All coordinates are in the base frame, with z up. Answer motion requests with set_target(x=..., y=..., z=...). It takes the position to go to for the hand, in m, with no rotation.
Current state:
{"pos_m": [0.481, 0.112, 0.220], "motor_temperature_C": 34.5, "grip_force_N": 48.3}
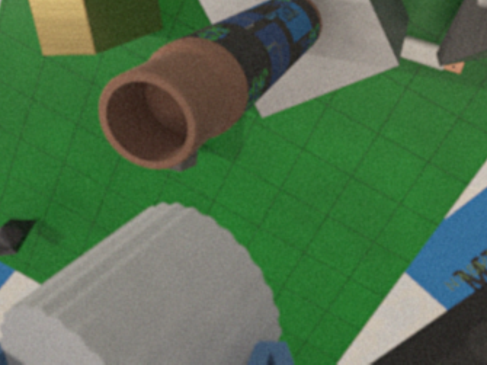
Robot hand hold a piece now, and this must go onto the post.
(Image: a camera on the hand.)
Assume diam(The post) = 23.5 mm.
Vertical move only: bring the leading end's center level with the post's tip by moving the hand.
set_target(x=0.481, y=0.112, z=0.193)

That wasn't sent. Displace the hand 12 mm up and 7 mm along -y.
set_target(x=0.481, y=0.105, z=0.232)

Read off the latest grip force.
48.3 N
